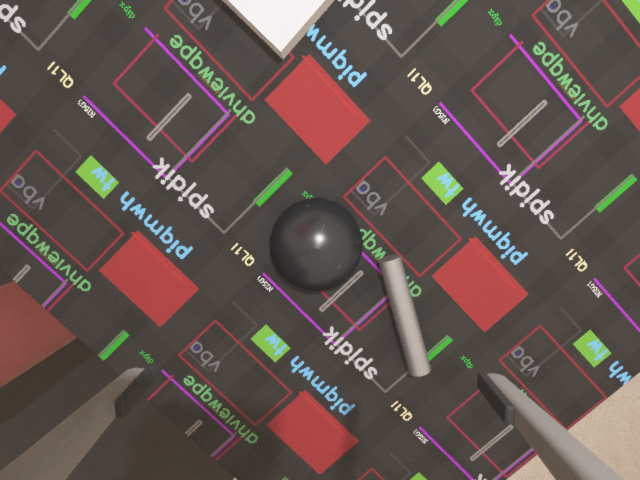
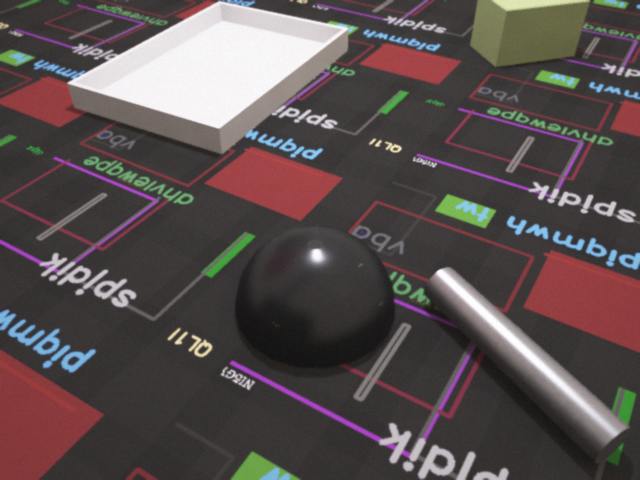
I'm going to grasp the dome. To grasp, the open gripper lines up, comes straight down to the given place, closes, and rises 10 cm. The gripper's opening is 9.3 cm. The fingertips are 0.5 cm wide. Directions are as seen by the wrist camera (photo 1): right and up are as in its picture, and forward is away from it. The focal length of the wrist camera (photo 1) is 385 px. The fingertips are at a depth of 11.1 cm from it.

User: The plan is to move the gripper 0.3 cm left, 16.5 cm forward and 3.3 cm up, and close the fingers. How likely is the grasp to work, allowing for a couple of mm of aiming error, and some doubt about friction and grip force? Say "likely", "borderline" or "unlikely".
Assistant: unlikely

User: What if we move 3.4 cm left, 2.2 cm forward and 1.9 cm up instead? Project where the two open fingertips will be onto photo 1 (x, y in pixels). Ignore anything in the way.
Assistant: (84, 295) and (353, 300)

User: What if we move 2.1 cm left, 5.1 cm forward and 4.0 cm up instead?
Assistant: (156, 236) and (376, 239)
